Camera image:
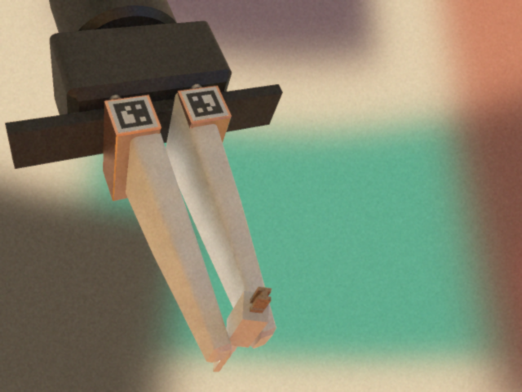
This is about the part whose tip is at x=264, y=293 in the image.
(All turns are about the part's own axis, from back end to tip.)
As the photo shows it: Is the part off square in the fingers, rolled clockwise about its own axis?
Yes
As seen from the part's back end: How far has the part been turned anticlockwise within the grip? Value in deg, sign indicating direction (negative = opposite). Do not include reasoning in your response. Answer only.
25
